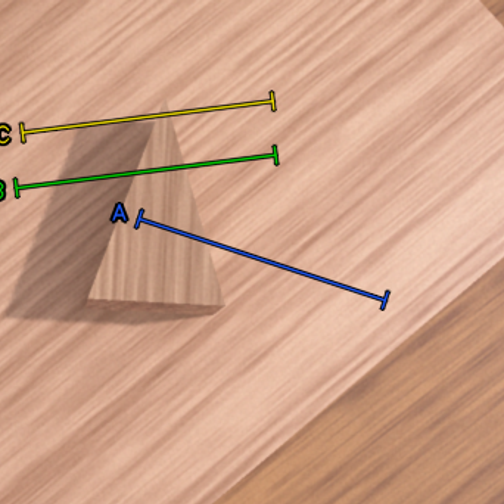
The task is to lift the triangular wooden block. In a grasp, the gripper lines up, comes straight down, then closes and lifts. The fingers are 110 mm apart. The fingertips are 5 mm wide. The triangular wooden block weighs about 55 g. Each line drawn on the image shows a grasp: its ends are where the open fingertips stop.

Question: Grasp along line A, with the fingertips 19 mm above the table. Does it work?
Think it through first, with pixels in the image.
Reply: Open fingertips: (139, 218) and (385, 300)
Way in: a finger hits the triangular wooden block at (137, 214).
Answer: No.
